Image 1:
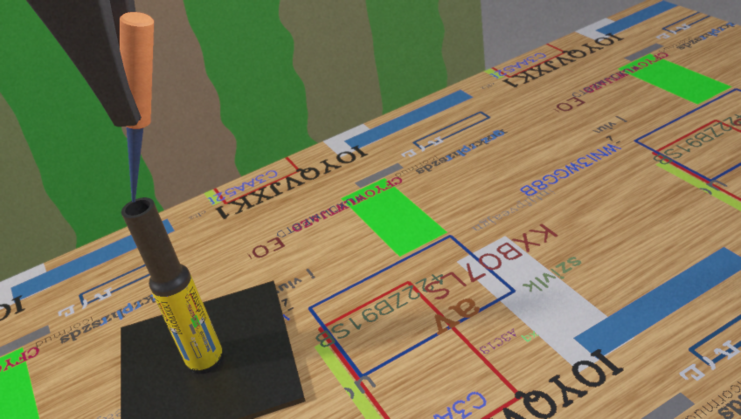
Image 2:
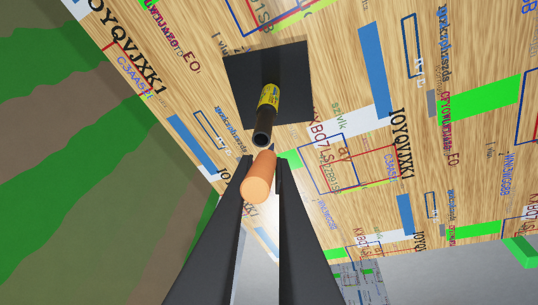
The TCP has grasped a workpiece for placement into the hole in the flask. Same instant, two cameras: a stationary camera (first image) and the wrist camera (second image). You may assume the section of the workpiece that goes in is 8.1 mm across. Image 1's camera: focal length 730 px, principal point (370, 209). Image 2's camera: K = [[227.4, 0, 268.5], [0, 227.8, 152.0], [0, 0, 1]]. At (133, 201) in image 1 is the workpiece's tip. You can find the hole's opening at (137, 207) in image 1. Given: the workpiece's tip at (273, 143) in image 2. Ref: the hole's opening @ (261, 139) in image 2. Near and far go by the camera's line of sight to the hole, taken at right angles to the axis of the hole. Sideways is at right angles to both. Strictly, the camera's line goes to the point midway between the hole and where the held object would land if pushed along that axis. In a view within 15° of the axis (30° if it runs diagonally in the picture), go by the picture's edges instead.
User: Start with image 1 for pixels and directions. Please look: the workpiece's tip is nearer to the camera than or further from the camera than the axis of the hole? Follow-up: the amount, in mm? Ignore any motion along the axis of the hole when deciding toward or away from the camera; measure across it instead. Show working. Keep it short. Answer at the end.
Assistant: Image 1: tip at (133, 201), hole at (137, 207)
Image 2: tip at (273, 143), hole at (261, 139)
Let g be the gap along the axis, d the offset away from image 1's camera, and s the offset to the right in image 1
s ≈ -0.5 mm
In image 1 it looks 3.7 mm out along the axis: 0.85 g + 0.53 d = 3.7
In image 2 it looks 10.9 mm across the axis (right is positive): -0.83 d - 0.56 s = 10.9
Solving: g = 12.3 mm, d = -12.8 mm
Final answer: 12.8 mm nearer

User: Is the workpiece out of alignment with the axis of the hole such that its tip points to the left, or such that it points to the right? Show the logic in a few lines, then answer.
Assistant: Tip at (133, 201)
50 mm back along its center line: (135, 113)
If it were straight, that would be at (95, 115)
The difference has a component of 37.5 px to the right
At about 2.26 px/mm, that's 37.5 / 2.26 = 16.6 mm
Its rear end leans asin(16.6 / 50) = 19° that way, so its tip points to the left
Final answer: Left
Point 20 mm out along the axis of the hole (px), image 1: (123, 176)
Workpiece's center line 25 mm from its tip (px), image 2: (270, 151)
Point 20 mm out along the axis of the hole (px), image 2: (258, 152)
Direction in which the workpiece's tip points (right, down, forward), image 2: [0.11, -0.26, 0.96]
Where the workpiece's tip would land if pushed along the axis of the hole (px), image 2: (274, 136)
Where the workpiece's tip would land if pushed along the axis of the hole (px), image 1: (142, 220)

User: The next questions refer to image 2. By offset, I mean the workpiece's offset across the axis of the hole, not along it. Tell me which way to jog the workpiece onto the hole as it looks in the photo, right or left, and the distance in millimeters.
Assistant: Left, 11.3 millimeters
